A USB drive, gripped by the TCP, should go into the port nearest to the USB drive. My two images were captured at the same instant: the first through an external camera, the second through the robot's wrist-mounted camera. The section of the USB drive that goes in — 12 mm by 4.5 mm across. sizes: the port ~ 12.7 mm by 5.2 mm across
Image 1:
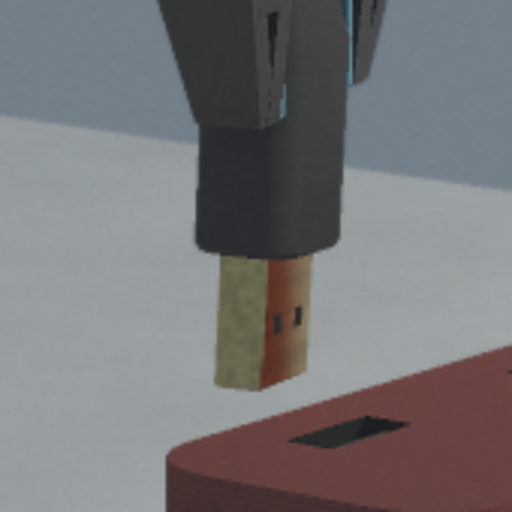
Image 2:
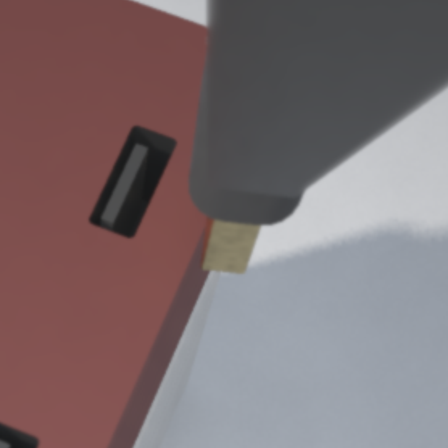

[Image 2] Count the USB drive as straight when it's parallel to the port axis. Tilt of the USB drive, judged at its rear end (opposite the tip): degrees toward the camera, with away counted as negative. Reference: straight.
3°
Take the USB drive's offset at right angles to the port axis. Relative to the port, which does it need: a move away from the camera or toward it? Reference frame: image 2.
away
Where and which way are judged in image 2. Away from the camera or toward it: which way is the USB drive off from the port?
toward
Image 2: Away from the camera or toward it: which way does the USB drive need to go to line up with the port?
away
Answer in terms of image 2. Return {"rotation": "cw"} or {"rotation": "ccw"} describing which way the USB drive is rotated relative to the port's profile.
{"rotation": "ccw"}
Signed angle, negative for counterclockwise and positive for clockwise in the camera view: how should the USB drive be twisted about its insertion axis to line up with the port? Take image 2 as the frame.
15°
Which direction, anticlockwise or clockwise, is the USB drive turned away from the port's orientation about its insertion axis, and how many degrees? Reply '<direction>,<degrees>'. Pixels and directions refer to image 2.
anticlockwise,15
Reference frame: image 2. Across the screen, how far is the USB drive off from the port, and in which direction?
10.3 mm to the right
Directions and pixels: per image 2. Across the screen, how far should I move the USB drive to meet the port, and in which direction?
10.3 mm to the left
